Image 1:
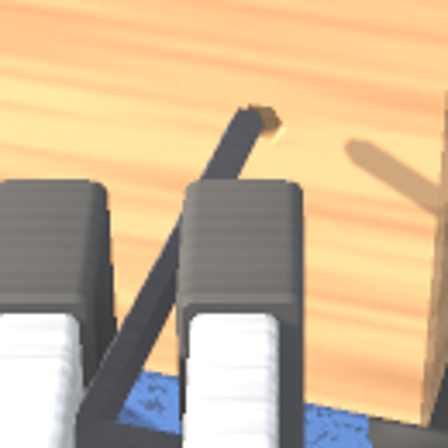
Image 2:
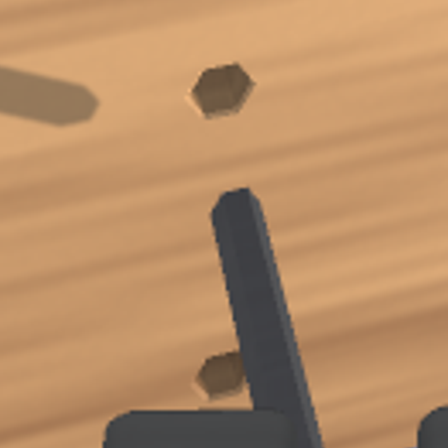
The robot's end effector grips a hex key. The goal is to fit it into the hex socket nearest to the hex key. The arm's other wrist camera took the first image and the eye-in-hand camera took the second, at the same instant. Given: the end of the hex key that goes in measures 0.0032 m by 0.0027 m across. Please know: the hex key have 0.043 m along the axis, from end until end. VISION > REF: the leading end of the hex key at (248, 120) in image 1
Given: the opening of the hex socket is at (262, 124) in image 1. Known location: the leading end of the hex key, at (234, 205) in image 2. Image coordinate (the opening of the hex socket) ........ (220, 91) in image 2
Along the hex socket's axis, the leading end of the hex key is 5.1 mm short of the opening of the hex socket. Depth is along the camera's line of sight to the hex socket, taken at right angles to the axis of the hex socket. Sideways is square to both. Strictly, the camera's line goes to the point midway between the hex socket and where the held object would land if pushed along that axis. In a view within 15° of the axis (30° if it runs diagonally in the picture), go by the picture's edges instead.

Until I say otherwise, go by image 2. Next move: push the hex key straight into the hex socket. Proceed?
No. Shift the hex key 0.8 mm right and 3.6 mm toward the camera. Then guide it straight in.
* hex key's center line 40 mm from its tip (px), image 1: (90, 425)
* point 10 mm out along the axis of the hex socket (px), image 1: (230, 186)
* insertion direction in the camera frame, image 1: [0.26, -0.52, 0.82]
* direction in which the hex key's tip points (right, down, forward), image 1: [0.26, -0.52, 0.82]
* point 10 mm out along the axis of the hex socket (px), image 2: (253, 223)
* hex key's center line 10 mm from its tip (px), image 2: (270, 353)
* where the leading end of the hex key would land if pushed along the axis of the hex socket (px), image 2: (218, 139)
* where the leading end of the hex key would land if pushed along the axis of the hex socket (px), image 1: (264, 90)
